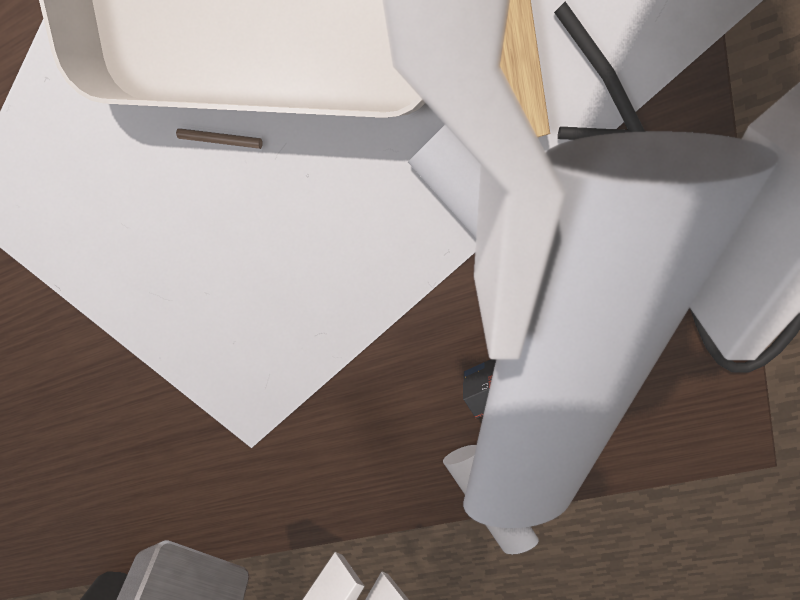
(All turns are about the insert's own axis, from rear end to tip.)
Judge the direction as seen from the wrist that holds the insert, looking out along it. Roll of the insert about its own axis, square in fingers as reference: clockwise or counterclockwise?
counterclockwise

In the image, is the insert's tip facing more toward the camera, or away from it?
away

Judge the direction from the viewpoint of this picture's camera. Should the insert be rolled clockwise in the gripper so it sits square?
yes

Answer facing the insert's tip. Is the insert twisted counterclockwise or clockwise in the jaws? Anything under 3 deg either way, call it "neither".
clockwise
